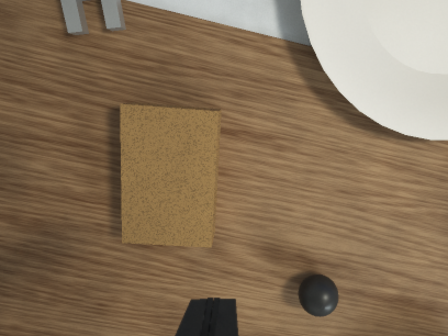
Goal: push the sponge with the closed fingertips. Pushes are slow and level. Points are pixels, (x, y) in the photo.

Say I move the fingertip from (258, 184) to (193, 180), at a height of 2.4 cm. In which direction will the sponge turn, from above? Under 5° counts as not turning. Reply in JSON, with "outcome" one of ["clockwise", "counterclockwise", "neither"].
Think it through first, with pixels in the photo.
In the photo, it goes mostly left.
The center of mass is at (172, 174).
The push's line passes through the center of mass.
Pushing left, through the center of mass, slides it with almost no turn.
Answer: {"outcome": "neither"}
